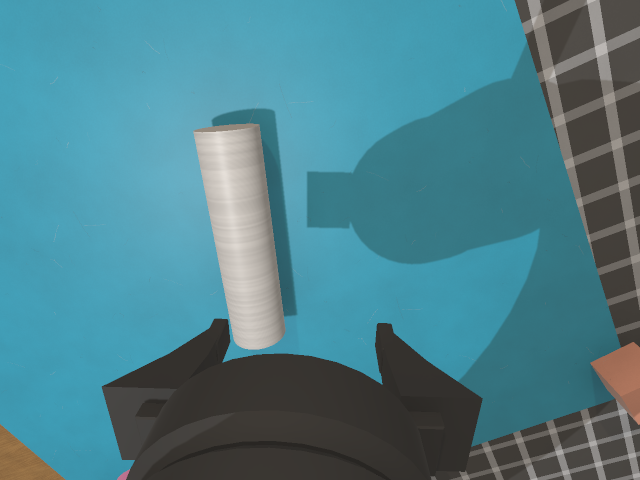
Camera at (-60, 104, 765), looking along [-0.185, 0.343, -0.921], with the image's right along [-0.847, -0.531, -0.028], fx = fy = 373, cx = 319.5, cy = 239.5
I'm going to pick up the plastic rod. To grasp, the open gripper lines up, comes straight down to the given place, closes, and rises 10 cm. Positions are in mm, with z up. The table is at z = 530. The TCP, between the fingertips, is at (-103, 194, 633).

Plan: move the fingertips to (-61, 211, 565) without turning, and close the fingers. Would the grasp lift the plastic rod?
No.
